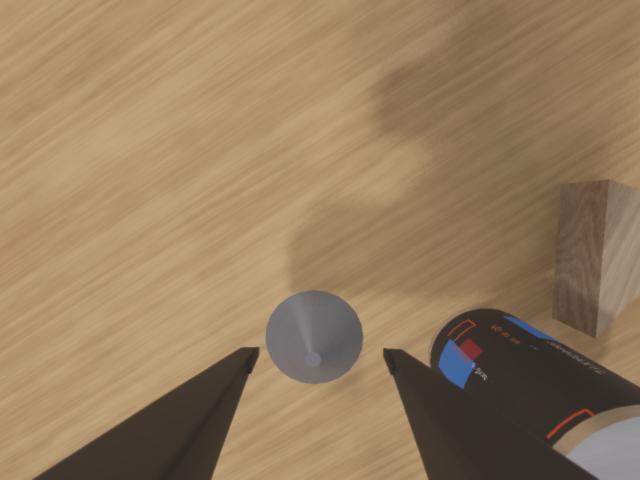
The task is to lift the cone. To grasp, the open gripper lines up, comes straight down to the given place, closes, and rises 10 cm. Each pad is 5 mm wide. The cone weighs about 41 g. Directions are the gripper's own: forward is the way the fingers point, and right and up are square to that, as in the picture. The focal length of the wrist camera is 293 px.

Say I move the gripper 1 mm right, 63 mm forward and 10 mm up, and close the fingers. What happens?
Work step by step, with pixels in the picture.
Open fingertips: (280, 293) and (366, 294)
Their height above the table: 3 mm
Way in: clear.
The fingers overlap it by 1 mm from their tips.
They only catch its edge, so the first finger pushes it aside.
Answer: A finger catches its edge, and pushes it aside.

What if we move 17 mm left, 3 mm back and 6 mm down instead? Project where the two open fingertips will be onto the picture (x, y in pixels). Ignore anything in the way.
(223, 365) and (348, 366)

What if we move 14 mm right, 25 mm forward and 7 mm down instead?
(294, 340) and (398, 341)

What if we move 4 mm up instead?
(259, 343) and (383, 344)

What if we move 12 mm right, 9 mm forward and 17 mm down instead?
(286, 373) and (401, 374)
